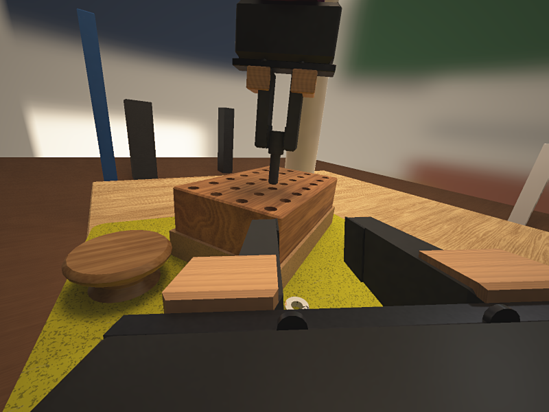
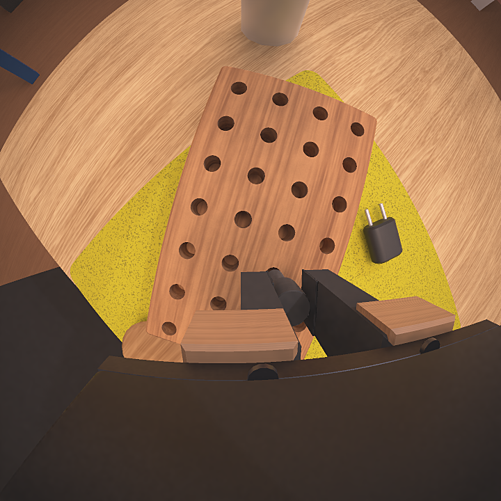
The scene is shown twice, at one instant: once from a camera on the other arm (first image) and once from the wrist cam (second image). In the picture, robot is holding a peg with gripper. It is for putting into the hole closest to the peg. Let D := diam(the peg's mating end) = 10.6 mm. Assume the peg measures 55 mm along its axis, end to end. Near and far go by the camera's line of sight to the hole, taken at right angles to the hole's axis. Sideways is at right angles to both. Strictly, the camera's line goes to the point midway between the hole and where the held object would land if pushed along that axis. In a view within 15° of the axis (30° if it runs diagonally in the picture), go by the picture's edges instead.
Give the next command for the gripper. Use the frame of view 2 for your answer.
It's lined up and straight, so slide it straight in.
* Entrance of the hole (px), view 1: [272, 188]
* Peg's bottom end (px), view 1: [272, 183]
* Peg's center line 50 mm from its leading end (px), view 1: [277, 136]
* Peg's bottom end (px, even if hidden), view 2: [274, 277]
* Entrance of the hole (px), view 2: [273, 275]
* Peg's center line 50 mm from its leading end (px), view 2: [289, 305]
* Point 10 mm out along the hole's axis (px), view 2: [275, 279]
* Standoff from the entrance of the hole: 5.3 mm
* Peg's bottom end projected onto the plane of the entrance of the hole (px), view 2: [273, 275]
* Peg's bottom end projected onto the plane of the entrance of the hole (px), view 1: [272, 188]
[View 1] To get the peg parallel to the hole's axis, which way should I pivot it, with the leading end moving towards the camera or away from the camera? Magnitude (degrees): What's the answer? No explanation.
0°
